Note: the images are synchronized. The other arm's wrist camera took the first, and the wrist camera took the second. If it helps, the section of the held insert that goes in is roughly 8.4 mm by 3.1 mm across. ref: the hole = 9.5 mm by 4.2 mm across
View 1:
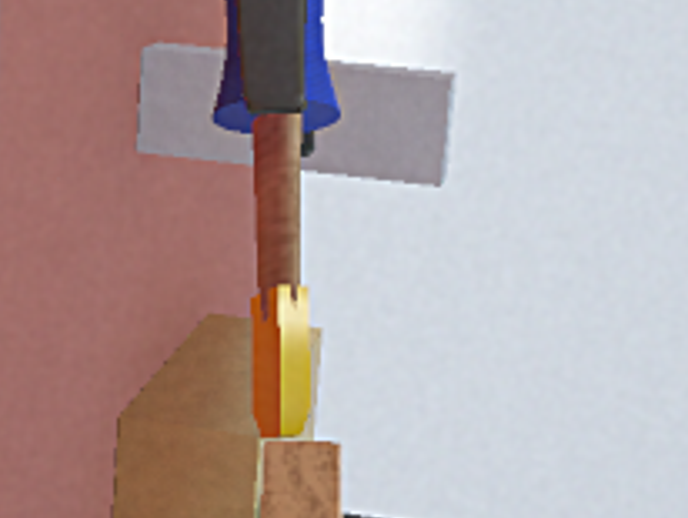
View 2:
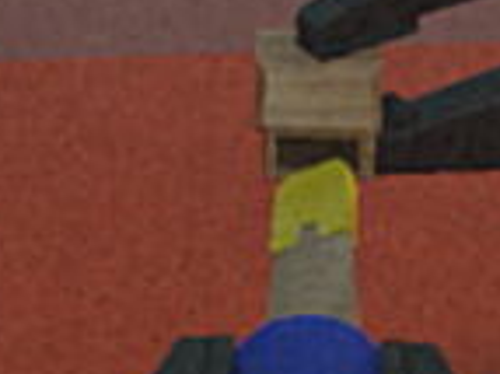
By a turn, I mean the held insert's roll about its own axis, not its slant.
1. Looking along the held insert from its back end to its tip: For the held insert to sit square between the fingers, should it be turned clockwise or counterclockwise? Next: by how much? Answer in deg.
24 degrees clockwise
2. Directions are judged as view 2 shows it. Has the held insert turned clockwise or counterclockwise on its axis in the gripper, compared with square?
counterclockwise
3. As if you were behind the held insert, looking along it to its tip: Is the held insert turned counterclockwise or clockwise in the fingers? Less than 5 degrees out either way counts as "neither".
counterclockwise
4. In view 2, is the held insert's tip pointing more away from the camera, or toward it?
away
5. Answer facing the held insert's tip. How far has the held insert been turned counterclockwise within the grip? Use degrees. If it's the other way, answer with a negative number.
-24
